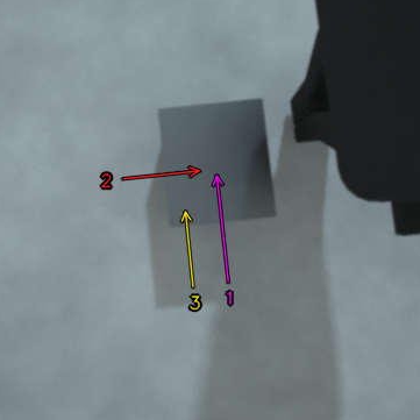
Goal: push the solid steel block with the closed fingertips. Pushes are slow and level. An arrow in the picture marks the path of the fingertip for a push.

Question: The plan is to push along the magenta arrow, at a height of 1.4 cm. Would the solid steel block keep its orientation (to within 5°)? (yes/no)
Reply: yes
